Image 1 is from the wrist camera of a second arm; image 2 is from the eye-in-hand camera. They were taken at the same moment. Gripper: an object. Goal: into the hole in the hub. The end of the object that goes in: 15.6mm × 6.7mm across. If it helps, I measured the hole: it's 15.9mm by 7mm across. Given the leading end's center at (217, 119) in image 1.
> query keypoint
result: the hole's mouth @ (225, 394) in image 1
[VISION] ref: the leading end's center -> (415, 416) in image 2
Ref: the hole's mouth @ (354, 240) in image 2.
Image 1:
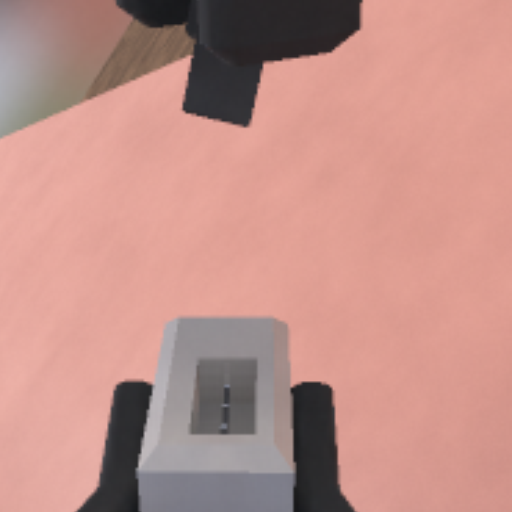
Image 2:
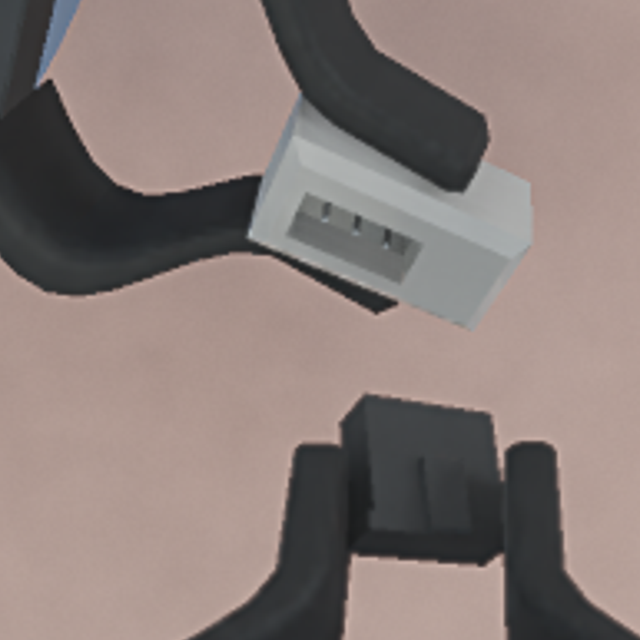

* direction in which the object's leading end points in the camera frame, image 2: [-0.11, -0.91, 0.39]
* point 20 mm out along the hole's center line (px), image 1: (222, 225)
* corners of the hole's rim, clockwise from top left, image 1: (198, 358), (257, 358), (255, 434), (188, 434)

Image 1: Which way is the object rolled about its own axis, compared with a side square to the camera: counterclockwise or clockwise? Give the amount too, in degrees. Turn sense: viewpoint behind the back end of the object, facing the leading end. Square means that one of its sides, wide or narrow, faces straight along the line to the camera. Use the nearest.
1 degree clockwise
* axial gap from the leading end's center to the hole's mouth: 27.8 mm
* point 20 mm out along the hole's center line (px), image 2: (340, 343)
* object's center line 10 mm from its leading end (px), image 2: (425, 498)

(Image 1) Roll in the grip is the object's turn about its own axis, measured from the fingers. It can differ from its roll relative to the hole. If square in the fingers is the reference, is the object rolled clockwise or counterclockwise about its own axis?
clockwise
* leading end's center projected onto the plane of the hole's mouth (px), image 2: (425, 265)
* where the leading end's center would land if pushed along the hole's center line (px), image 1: (221, 352)
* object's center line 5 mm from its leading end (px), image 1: (227, 69)
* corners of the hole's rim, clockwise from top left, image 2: (305, 191), (424, 244), (400, 284), (285, 235)

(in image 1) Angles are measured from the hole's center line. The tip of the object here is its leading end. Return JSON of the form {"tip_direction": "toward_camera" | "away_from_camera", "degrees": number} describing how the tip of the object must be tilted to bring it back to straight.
{"tip_direction": "away_from_camera", "degrees": 15}

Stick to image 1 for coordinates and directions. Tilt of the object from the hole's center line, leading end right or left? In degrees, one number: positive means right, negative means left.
-13

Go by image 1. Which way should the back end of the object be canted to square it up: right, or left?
It should be canted left.

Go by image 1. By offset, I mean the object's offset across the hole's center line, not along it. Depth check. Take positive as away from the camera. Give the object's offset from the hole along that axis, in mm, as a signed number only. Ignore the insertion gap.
+9.5

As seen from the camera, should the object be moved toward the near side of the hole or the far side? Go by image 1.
near

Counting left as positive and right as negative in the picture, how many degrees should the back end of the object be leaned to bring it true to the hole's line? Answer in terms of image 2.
10°

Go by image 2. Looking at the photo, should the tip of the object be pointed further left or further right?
It should be pointed further right.

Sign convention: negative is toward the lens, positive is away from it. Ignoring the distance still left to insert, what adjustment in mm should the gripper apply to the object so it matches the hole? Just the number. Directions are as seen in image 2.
-2.5

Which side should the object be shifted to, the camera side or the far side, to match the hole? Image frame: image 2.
The camera side, 2.5 mm.
